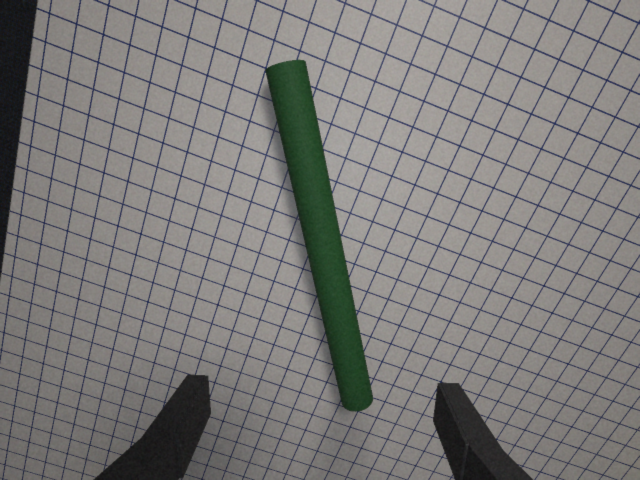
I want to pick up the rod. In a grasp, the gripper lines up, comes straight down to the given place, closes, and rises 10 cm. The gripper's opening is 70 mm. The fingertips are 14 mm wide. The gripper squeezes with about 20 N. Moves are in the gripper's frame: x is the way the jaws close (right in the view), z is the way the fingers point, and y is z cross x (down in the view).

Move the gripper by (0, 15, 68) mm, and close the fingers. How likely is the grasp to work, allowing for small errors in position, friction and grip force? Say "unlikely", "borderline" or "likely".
likely

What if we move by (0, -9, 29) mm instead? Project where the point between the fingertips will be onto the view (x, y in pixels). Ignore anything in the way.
(323, 326)

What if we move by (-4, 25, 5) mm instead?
(309, 448)

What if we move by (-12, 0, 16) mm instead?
(288, 365)

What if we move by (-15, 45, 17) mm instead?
(282, 464)

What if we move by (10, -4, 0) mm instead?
(353, 388)
